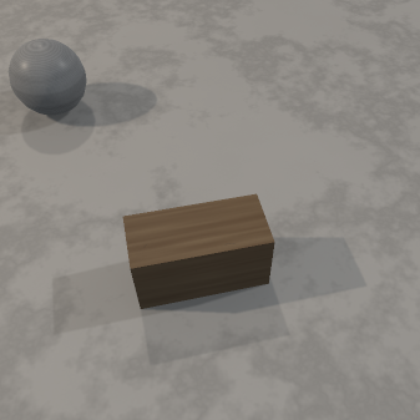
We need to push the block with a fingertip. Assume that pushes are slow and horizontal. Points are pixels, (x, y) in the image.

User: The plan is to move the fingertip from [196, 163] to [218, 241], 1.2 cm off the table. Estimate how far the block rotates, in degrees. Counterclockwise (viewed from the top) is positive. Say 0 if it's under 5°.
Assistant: -36
